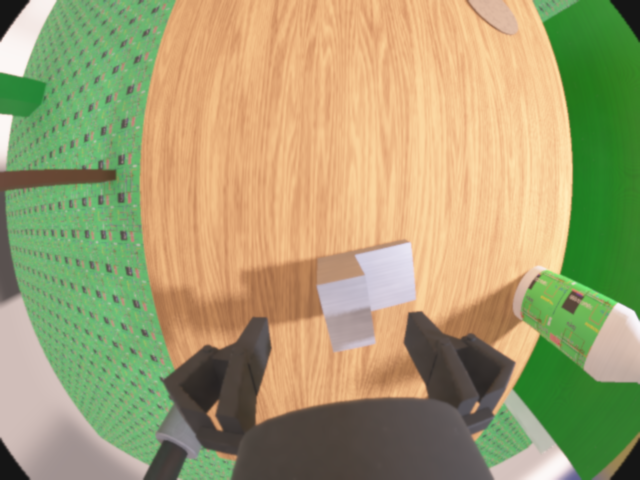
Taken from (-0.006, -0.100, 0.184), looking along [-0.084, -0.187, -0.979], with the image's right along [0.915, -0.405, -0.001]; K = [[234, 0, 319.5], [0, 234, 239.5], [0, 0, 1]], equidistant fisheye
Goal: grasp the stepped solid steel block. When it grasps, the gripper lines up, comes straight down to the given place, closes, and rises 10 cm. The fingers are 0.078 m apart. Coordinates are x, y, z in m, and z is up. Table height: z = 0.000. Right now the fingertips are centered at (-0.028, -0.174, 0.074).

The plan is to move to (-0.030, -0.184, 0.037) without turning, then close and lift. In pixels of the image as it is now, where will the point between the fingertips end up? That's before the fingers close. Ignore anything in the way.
(337, 315)

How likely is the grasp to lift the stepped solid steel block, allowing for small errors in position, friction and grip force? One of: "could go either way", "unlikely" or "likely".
likely
